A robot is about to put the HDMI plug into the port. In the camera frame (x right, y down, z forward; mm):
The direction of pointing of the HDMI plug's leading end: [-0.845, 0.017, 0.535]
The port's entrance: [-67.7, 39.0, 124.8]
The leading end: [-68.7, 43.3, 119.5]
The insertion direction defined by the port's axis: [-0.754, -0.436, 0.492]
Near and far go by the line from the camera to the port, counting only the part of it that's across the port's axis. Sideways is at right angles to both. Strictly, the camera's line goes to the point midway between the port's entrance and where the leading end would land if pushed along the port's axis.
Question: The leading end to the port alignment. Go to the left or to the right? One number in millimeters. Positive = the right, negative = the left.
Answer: 5.7
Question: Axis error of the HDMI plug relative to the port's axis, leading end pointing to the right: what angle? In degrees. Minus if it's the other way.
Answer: -16
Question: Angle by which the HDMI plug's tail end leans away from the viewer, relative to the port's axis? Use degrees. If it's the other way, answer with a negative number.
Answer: -22
